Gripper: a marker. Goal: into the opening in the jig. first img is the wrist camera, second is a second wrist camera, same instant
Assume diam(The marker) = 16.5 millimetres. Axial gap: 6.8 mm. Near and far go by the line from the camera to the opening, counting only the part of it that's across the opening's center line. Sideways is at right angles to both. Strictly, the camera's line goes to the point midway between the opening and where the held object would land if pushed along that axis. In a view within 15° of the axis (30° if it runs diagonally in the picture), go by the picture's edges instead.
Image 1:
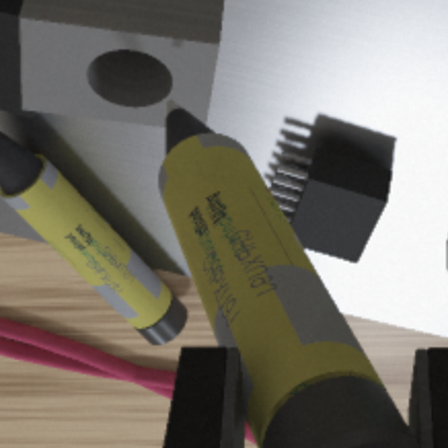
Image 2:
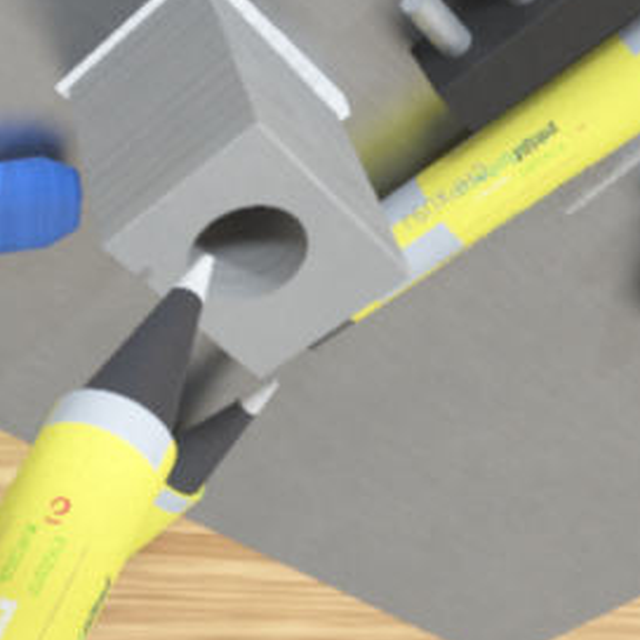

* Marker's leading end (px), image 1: (170, 103)
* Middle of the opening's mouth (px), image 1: (129, 79)
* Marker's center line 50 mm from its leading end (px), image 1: (228, 224)
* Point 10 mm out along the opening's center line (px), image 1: (123, 116)
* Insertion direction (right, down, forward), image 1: [0.00, -0.73, 0.69]
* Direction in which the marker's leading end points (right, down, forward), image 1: [-0.32, -0.35, 0.88]
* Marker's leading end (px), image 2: (207, 259)
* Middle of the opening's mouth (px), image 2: (247, 254)
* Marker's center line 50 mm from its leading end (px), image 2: (58, 537)
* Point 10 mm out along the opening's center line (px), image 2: (261, 298)
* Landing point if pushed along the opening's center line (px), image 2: (198, 230)
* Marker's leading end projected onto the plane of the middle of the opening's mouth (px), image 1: (174, 78)
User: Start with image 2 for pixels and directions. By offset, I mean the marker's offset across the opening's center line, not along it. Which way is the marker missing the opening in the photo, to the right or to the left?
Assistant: It's missing it to the left.
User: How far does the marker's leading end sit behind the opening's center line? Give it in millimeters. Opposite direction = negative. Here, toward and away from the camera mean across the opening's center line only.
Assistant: -7.2
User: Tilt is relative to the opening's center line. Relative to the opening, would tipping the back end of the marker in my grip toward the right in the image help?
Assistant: Yes
